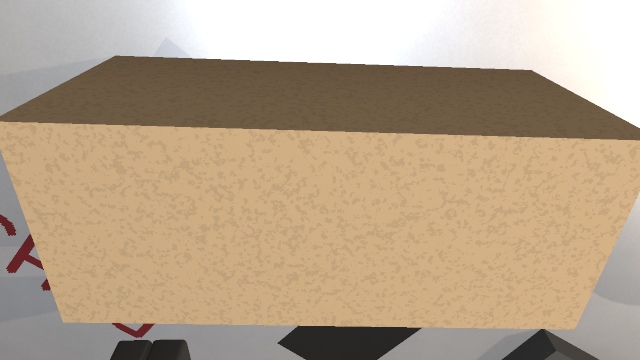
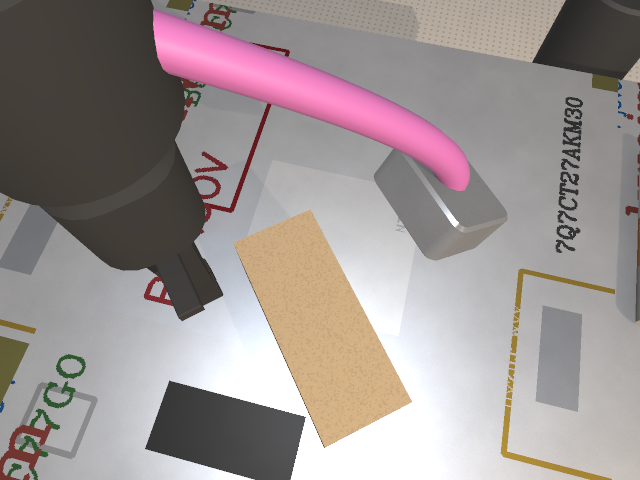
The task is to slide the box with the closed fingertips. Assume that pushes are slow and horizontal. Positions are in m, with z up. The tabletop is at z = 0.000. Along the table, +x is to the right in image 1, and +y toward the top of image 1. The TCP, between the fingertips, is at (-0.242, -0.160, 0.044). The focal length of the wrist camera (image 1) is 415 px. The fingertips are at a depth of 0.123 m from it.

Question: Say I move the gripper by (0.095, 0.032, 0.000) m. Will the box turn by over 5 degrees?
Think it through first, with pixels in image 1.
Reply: The push goes from (158, 359) to (499, 272).
In image 1, it goes mostly right.
The center of mass is at (325, 180). Projected to the push's height, it's at (327, 215).
The push's line passes below the center of mass.
Pushing right, below the center of mass, turns it counterclockwise.
Answer: Yes.

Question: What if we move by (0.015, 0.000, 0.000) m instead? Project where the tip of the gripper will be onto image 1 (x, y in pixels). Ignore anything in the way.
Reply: (208, 358)

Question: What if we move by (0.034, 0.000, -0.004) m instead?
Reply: (274, 347)

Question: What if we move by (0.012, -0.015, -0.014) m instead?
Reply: (215, 353)
